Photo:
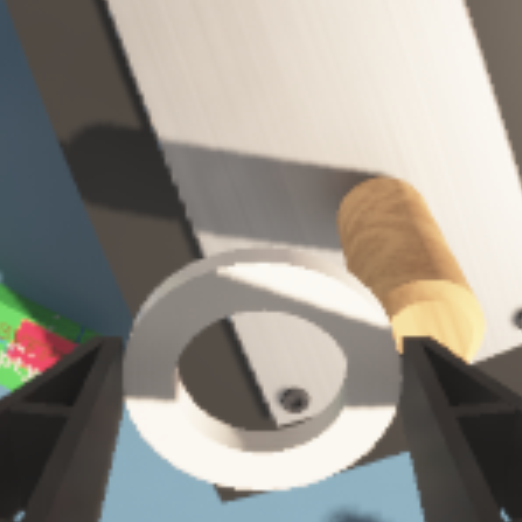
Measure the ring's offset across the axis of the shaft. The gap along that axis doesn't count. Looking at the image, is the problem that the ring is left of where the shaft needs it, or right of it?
It's left of it.
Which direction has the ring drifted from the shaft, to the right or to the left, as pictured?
It has drifted to the left.
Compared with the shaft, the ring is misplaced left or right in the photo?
Left
